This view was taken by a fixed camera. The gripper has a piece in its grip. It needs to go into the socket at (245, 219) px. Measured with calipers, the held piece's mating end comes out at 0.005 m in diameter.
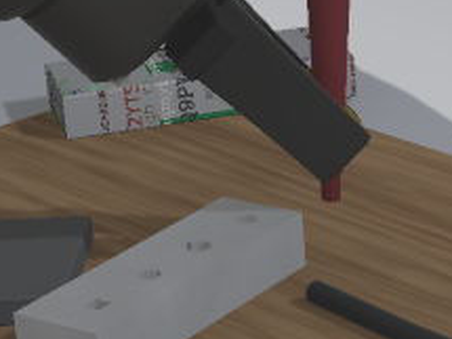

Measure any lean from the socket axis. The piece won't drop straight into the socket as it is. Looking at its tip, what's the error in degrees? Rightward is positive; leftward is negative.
-3°
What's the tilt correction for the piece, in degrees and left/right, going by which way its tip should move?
3° right
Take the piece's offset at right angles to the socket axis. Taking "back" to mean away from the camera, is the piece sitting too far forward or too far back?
too far back
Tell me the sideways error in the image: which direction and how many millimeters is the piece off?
Right, 21.5 mm
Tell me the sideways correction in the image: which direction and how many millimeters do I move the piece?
Left, 21.5 mm
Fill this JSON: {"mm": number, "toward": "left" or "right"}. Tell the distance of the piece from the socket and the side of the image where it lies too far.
{"mm": 21.5, "toward": "right"}
